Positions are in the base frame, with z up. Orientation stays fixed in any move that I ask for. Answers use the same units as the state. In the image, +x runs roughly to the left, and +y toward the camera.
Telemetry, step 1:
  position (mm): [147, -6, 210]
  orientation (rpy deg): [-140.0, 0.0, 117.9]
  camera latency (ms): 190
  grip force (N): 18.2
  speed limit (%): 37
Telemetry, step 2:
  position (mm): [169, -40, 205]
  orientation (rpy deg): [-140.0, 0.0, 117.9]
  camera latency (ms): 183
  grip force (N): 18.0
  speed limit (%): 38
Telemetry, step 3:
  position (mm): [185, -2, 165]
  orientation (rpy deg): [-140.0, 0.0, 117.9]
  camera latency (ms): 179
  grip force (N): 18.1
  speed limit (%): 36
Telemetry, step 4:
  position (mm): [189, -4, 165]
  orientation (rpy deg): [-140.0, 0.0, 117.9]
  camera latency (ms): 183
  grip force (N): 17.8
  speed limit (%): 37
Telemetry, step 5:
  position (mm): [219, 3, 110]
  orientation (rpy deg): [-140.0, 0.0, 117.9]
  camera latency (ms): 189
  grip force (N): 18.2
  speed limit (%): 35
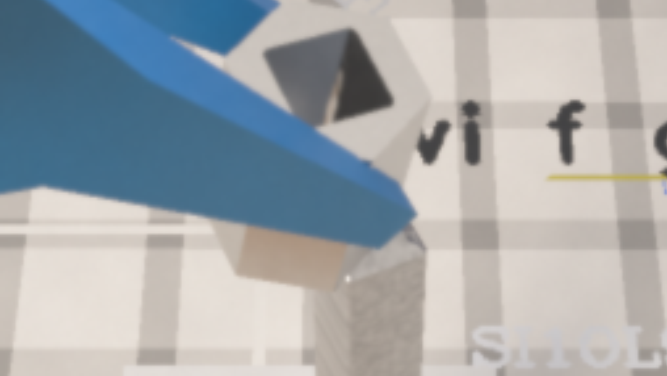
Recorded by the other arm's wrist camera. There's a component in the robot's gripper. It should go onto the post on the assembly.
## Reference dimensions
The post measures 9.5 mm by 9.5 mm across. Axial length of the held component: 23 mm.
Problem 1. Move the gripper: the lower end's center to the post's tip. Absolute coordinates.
[211, 0, 105]
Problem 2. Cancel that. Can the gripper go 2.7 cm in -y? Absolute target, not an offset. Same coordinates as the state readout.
[219, -24, 110]
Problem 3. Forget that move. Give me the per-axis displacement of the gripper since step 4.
[30, 7, -55]
